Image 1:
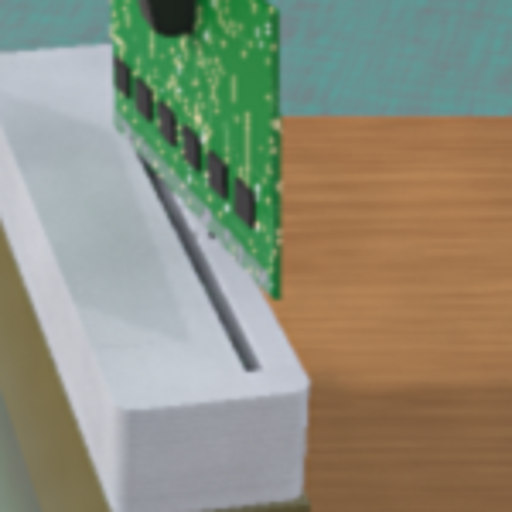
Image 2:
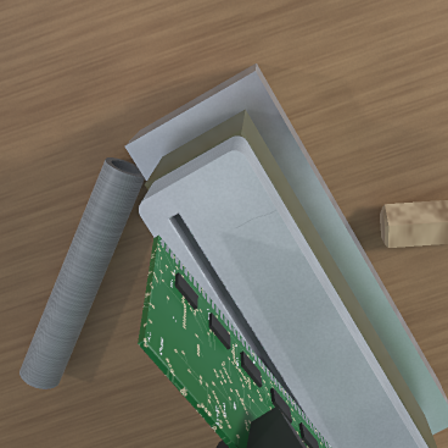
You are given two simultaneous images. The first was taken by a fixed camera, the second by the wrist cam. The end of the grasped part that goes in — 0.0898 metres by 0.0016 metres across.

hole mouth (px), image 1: [188, 238]
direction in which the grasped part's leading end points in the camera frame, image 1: [0.03, 0.92, 0.38]
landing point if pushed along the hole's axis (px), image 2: [255, 344]
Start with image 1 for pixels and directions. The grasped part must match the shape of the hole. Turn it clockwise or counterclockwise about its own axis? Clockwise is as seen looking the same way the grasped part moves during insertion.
clockwise
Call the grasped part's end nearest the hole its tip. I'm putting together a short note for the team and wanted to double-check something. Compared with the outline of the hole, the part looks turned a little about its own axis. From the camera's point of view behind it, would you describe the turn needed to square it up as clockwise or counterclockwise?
Clockwise
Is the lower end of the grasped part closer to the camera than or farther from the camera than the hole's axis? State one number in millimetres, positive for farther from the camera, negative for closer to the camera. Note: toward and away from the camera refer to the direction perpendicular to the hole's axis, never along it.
-2
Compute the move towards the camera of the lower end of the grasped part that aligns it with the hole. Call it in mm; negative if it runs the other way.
-2
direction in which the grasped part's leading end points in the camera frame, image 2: [-0.11, -0.31, 0.94]
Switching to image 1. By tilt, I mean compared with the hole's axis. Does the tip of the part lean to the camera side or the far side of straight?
It leans to the camera side, by 7°.
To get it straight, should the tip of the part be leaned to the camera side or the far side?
Lean it 7° to the far side.
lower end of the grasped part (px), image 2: [254, 356]
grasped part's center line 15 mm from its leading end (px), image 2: [258, 389]
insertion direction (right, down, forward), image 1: [-0.01, 0.87, 0.49]
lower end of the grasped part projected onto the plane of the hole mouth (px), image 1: [190, 242]
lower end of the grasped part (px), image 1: [191, 206]
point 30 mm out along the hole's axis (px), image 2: [256, 405]
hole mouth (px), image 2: [257, 349]
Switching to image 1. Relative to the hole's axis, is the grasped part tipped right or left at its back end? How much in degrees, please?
3° left
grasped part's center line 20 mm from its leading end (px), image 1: [188, 101]
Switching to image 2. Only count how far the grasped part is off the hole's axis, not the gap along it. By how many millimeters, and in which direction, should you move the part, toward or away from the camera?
1 mm away from the camera
